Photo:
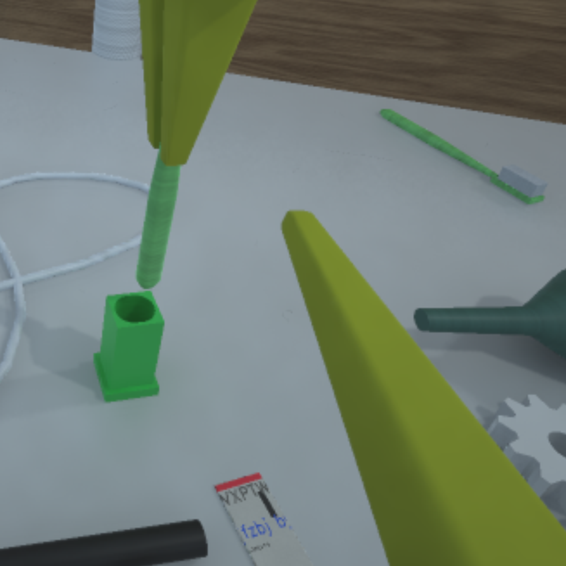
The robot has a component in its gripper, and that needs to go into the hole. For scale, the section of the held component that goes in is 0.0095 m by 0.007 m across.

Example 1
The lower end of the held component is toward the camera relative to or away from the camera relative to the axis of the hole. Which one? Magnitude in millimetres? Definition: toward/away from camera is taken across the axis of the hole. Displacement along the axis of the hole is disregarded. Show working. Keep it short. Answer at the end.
Lower end at (146, 284), hole at (134, 308)
Gap along the axis ≈ 10.5 mm
Pushed straight in, it lands at (143, 304)
Its miss has a component of 6.3 px away from the camera
Scale that way ≈ 1.99 px/mm
Offset = 6.3 / 1.99 = 3.2 mm
Answer: Away, 3.2 mm

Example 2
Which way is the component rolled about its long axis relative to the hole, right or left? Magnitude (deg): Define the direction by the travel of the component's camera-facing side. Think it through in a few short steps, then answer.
Across its lower end, its midline runs from (139, 285) to (154, 283)
Matched to the hole, that would run from (139, 285) to (154, 283)
So it's rolled about 0°
Answer: 0°

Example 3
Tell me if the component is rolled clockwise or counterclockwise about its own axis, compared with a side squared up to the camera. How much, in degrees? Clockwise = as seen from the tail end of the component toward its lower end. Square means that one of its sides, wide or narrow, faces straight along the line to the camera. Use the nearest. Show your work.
Across its lower end, its midline runs from (139, 285) to (154, 283)
Square to the camera, that would run from (139, 282) to (154, 286)
So it's rolled about 26° counterclockwise
Answer: Counterclockwise, 26°

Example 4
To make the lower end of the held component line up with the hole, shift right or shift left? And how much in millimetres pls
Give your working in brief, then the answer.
Lower end at (146, 284), hole at (134, 308)
Gap along the axis ≈ 10.5 mm
Pushed straight in, it lands at (143, 304)
Its miss has a component of 8.1 px right
Scale that way ≈ 2.69 px/mm
Offset = 8.1 / 2.69 = 3.0 mm
Answer: Left, 3.0 mm

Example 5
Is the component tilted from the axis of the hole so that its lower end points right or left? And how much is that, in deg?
Left, 1°

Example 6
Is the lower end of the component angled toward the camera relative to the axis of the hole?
No

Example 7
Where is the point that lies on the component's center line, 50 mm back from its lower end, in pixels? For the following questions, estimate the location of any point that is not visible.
(165, 180)
